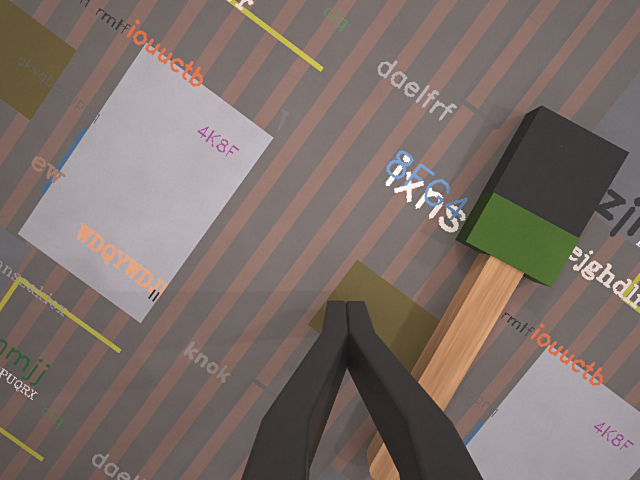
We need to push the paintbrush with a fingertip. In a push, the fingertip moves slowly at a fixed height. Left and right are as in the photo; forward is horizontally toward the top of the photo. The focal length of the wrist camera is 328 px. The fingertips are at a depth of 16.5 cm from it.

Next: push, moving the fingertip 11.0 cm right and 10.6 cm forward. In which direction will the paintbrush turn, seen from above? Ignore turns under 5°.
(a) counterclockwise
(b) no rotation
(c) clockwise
c

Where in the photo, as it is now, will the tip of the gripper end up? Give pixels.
(578, 102)

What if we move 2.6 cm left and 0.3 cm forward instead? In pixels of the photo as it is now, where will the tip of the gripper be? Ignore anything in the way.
(293, 313)

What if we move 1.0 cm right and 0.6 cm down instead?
(364, 316)

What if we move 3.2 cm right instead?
(408, 320)

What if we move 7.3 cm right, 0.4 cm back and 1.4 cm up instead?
(507, 338)
